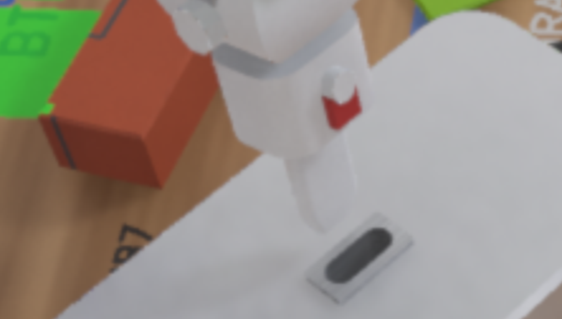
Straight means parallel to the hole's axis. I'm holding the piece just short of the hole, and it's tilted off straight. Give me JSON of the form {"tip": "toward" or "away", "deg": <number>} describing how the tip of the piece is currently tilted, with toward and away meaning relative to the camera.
{"tip": "toward", "deg": 11}
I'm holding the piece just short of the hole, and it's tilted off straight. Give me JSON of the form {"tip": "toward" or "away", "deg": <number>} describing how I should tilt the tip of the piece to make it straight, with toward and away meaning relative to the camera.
{"tip": "away", "deg": 11}
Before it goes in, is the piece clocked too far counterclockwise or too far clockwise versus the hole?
counterclockwise
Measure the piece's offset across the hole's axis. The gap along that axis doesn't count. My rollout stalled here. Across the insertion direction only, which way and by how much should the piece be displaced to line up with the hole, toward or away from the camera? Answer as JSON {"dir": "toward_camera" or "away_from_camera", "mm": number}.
{"dir": "toward_camera", "mm": 3.5}
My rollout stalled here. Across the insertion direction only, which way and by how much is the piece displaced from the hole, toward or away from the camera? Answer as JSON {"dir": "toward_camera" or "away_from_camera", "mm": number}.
{"dir": "away_from_camera", "mm": 3.5}
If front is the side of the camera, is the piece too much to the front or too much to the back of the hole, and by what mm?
Too much to the back, 3.5 mm.
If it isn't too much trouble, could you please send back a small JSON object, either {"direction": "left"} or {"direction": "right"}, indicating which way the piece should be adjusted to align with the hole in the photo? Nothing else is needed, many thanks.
{"direction": "right"}
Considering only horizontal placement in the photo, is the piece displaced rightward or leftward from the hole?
It's displaced leftward.
